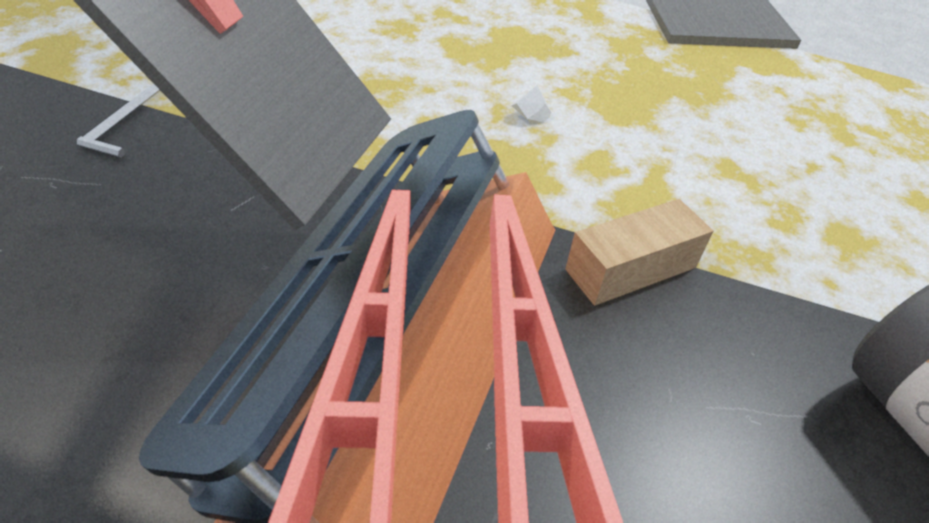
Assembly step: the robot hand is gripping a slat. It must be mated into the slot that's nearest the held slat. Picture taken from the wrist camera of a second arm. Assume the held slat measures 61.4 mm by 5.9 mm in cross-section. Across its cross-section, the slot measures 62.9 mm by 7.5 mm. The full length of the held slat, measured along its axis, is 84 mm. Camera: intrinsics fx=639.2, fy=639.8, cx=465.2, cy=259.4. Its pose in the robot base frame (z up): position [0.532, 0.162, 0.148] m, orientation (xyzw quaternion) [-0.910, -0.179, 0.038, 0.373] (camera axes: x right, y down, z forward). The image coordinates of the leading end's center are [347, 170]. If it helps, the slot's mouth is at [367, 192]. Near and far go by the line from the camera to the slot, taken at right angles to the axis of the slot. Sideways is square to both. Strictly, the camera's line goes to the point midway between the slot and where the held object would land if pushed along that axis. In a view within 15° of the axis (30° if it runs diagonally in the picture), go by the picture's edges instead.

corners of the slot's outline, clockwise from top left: [396, 146], [411, 141], [330, 248], [314, 251]
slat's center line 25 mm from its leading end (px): [296, 111]
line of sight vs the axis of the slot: 70 degrees
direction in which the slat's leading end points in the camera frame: [0.59, 0.70, 0.40]
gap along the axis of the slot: 11.3 mm
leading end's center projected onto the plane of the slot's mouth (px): [364, 196]
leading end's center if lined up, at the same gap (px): [349, 166]
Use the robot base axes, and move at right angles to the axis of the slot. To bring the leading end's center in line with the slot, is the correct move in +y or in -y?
+y
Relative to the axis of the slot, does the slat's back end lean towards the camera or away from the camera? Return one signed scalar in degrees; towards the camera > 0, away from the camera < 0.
-6
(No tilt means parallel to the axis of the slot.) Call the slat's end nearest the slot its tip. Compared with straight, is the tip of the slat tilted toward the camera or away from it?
The tip is tilted 6° toward the camera.
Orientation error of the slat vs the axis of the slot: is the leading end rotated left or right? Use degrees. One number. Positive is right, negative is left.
8
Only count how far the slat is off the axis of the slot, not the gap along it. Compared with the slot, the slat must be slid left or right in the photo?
Right
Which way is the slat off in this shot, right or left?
It's off to the left.
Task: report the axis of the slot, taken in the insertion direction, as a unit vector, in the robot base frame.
[0.54, 0.00, -0.84]
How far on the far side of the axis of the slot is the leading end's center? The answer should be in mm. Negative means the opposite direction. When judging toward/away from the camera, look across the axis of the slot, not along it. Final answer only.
-2.5
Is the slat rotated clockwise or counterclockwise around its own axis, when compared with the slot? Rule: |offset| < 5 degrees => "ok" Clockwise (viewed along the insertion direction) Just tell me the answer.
ok
